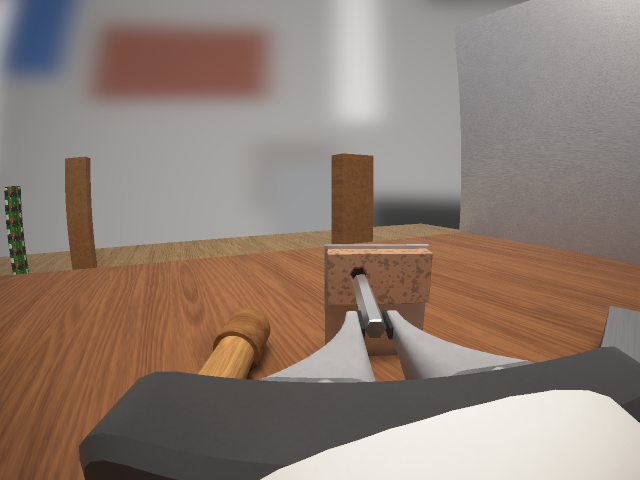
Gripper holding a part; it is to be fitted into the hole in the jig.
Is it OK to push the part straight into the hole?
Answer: Yes. It's lined up and straight, so push it straight in.
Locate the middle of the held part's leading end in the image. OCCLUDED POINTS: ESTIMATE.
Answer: [360, 281]
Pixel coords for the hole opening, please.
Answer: [358, 275]
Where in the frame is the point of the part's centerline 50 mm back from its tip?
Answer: [371, 317]
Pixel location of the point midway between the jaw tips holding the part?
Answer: [371, 315]
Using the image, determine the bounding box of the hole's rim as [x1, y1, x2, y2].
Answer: [351, 268, 365, 281]
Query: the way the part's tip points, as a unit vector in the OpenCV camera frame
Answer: [0.00, -0.15, 0.99]
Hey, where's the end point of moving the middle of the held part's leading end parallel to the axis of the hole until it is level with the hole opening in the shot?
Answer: [358, 275]
